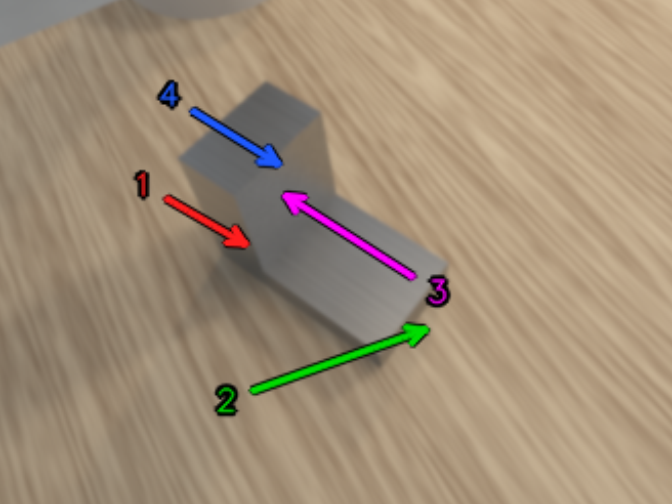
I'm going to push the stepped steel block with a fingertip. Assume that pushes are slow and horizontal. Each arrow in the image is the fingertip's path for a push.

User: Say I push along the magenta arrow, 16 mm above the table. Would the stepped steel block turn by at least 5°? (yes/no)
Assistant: yes
